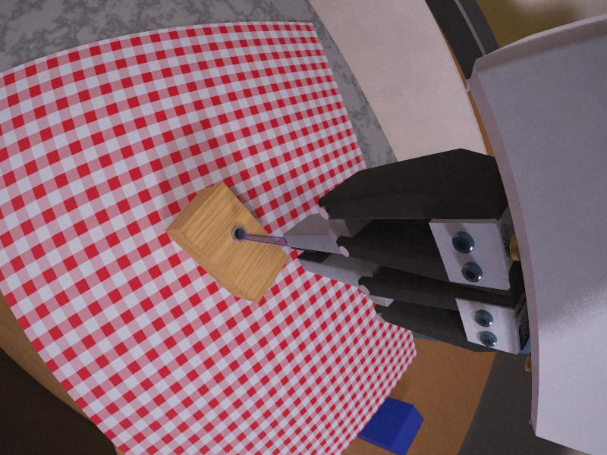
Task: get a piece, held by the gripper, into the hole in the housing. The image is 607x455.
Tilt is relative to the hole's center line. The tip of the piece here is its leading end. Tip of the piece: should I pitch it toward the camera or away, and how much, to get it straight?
Toward, 13°

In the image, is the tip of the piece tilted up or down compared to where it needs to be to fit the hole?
up

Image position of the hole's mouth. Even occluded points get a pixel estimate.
(240, 233)

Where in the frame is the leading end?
(244, 236)

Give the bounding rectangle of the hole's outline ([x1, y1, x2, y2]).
[234, 227, 245, 239]

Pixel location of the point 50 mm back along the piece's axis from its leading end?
(269, 239)

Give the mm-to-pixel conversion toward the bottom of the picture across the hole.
1.2

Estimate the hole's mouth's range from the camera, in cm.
25.3 cm

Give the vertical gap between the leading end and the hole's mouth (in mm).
9.7 mm

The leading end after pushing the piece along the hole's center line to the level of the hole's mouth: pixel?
(238, 236)
